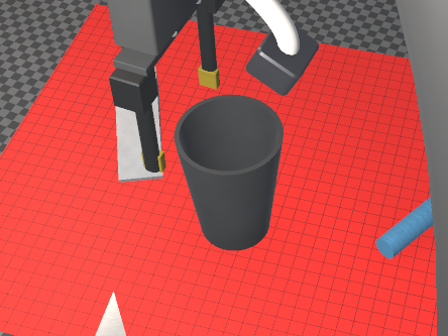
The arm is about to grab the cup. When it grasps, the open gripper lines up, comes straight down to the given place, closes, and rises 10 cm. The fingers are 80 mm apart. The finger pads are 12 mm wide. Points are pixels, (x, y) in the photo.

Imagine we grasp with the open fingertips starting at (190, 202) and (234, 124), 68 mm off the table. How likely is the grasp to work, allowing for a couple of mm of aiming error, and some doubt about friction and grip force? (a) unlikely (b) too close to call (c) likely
c
